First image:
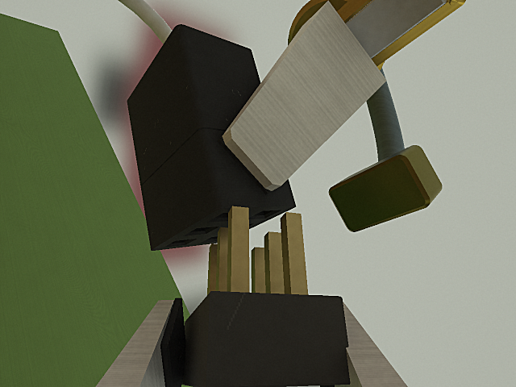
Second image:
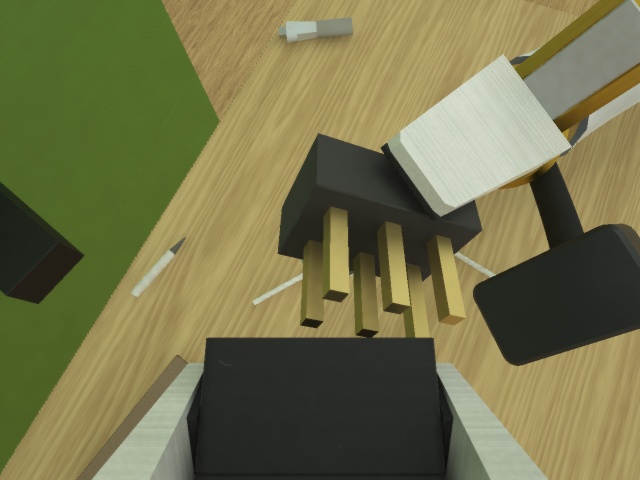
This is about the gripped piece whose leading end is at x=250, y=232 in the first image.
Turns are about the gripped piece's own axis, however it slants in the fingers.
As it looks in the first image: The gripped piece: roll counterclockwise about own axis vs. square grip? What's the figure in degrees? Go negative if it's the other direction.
-15.9
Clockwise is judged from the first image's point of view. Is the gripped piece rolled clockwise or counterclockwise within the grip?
clockwise
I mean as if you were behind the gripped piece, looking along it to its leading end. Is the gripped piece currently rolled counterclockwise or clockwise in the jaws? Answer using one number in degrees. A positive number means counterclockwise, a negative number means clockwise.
-15.9
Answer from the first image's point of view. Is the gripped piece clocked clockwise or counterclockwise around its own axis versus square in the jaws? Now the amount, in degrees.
clockwise, 15.9 degrees
